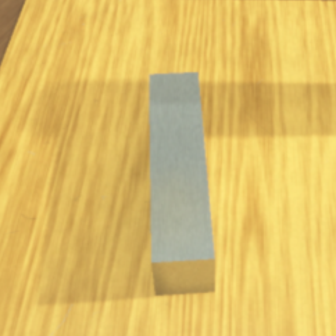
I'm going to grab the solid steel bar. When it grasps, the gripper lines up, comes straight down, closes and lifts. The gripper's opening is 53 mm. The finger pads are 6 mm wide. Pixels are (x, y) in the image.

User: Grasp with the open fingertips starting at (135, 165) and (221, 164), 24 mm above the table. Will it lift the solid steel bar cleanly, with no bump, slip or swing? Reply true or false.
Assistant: true
